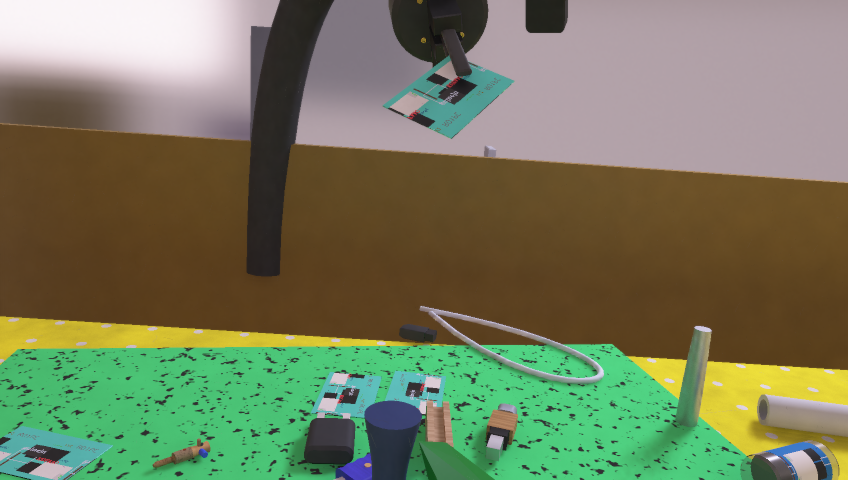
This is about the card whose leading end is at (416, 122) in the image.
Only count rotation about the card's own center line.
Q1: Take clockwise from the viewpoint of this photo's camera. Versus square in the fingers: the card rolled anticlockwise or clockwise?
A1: clockwise
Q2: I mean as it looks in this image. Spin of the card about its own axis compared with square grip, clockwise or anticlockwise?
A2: clockwise
